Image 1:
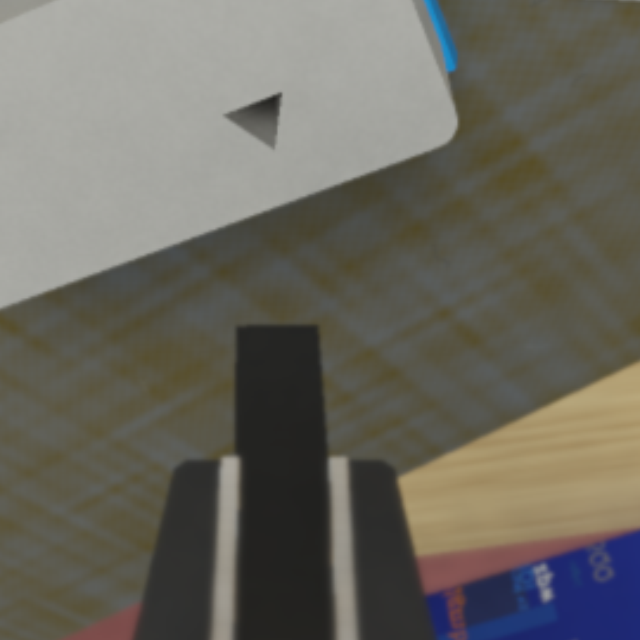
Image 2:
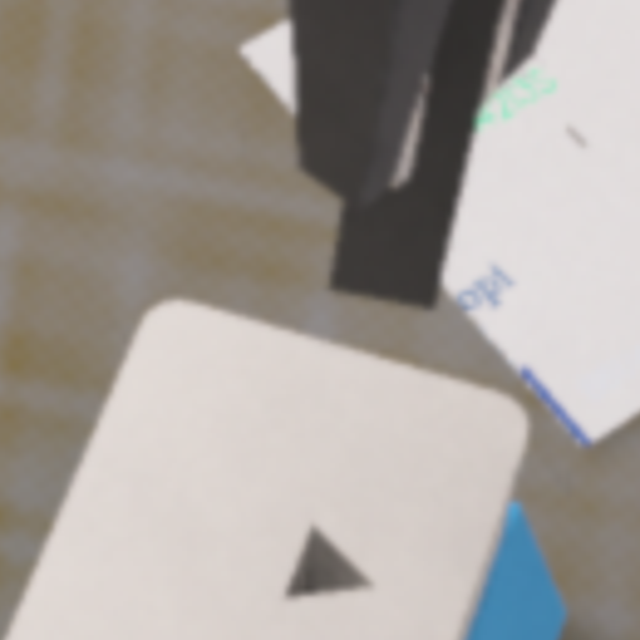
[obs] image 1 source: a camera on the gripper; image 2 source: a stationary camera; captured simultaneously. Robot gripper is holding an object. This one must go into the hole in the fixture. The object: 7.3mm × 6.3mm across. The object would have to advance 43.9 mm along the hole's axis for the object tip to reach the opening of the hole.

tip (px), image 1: [277, 344]
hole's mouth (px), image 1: [259, 119]
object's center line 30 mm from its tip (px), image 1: [285, 602]
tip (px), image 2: [386, 276]
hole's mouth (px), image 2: [323, 569]
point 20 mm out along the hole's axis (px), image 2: [339, 458]
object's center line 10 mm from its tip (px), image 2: [402, 195]
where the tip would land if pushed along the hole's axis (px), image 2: [345, 548]
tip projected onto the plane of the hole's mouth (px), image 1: [282, 119]
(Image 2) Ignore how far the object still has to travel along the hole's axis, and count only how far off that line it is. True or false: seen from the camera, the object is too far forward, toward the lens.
False
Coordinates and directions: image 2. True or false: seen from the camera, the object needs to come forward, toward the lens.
True
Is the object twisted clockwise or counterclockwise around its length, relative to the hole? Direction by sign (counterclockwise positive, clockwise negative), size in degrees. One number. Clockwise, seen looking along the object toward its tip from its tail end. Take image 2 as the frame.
-23
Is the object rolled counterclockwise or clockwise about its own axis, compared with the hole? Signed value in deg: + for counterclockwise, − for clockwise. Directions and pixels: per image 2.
-23
